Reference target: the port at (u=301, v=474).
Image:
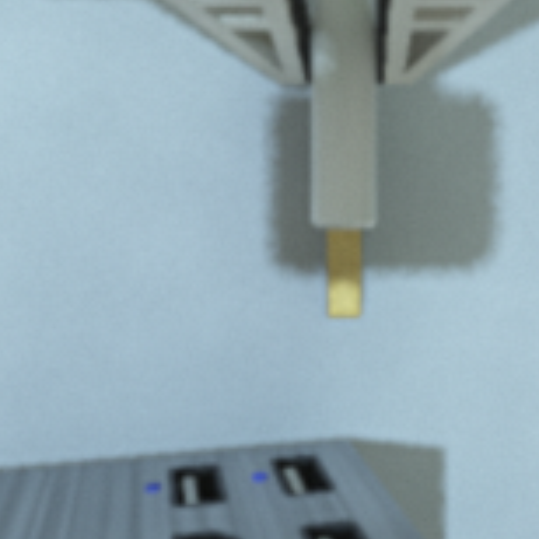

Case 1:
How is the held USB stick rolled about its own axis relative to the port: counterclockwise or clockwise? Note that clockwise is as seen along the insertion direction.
clockwise
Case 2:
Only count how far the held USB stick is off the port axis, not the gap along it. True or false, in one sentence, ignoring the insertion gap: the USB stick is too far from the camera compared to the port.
True, it is too far from the camera.
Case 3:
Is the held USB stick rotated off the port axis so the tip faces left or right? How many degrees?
0°
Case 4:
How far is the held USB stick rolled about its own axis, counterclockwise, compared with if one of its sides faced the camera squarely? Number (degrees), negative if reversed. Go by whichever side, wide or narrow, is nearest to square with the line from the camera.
-1
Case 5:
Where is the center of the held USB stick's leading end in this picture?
(345, 307)
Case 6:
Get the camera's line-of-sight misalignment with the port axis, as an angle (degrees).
70°
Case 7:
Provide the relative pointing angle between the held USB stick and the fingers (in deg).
74°
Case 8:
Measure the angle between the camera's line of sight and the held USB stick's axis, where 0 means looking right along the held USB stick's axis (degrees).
77°
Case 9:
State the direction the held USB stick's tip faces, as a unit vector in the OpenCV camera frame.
[0.00, 0.99, 0.13]
